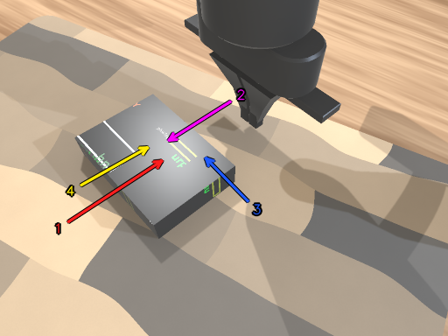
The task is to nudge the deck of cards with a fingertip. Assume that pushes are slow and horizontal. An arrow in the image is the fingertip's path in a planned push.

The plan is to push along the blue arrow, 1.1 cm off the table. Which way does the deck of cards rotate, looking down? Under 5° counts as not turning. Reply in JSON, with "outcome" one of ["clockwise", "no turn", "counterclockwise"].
{"outcome": "counterclockwise"}
